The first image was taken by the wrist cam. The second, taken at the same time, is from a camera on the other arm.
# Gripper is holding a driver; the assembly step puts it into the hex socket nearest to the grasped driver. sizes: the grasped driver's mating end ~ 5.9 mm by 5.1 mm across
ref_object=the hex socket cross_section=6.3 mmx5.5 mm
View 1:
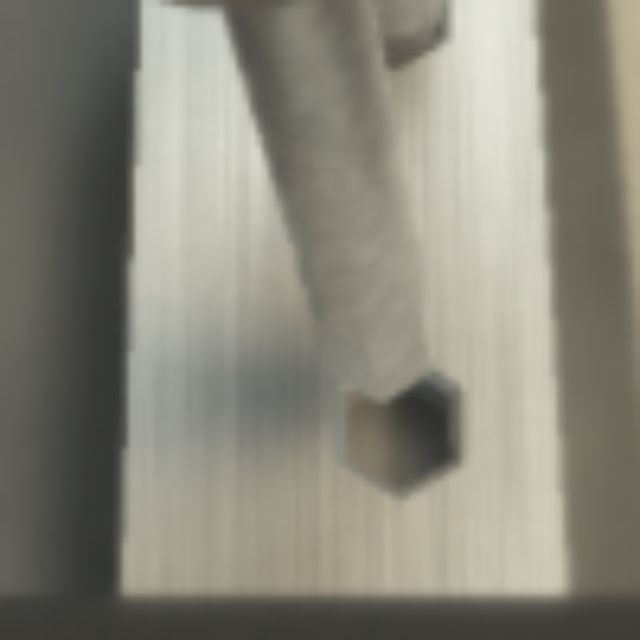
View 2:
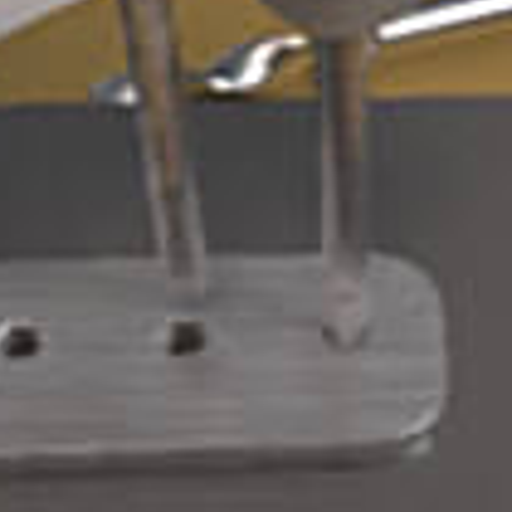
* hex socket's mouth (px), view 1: [399, 423]
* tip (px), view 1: [380, 343]
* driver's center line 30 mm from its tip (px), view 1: [326, 122]
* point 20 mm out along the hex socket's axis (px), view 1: [418, 295]
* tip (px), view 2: [187, 287]
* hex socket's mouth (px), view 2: [183, 335]
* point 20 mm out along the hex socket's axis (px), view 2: [165, 232]
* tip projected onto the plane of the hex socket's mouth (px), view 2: [194, 327]
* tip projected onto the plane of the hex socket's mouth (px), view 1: [374, 395]

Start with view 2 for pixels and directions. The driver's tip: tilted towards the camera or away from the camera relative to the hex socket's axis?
towards

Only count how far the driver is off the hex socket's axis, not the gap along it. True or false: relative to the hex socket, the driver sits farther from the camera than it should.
True

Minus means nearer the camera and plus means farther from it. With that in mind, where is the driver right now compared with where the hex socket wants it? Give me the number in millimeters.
+1.1 mm

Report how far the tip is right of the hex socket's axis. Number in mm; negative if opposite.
1.5

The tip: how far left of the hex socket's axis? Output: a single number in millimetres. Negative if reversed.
-1.5

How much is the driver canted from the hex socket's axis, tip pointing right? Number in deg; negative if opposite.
-0.9

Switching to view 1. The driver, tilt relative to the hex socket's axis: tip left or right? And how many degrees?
right, 6.5 degrees

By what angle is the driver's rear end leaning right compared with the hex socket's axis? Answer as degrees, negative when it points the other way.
-6.5
